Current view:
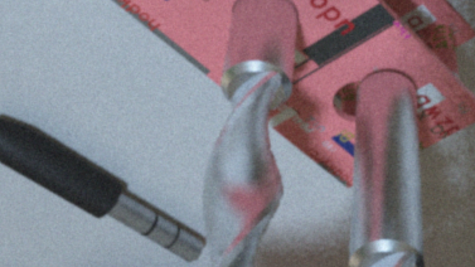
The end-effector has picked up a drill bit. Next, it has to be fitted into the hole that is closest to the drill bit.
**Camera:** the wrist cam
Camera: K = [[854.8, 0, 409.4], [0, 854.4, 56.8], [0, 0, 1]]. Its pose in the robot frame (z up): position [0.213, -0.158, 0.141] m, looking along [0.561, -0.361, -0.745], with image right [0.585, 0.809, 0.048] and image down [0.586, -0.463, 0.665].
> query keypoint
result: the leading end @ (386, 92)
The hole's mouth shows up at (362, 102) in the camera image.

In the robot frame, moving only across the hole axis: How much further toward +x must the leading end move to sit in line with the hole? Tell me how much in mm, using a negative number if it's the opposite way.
0.7
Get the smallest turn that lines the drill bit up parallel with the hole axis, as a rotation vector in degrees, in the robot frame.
[3, 6, 0]
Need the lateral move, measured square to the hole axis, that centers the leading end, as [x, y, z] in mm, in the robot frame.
[0.7, -6.4, 0.0]
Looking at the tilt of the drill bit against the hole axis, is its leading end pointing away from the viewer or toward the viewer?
away
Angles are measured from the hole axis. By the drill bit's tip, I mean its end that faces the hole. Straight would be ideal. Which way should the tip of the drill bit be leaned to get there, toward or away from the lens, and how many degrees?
Toward the lens, 7°
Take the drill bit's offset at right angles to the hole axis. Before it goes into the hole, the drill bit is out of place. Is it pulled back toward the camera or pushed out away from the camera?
Pulled back
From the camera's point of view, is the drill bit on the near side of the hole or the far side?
The near side.
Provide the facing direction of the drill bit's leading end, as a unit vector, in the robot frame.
[0.11, -0.05, -0.99]
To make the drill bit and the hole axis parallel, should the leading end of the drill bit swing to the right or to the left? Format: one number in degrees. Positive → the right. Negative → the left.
-2
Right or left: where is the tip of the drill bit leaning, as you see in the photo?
right
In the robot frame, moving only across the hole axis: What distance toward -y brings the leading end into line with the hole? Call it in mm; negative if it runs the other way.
6.4
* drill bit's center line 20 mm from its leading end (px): (386, 162)
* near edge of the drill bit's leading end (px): (386, 73)
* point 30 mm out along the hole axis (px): (363, 226)
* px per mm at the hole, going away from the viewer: 3.6
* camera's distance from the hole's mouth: 16.8 cm
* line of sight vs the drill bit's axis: 37 degrees
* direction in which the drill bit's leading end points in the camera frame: [-0.02, -0.57, 0.82]
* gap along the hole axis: 1.9 mm
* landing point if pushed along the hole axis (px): (386, 85)
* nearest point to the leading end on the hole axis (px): (362, 109)
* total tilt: 7 degrees
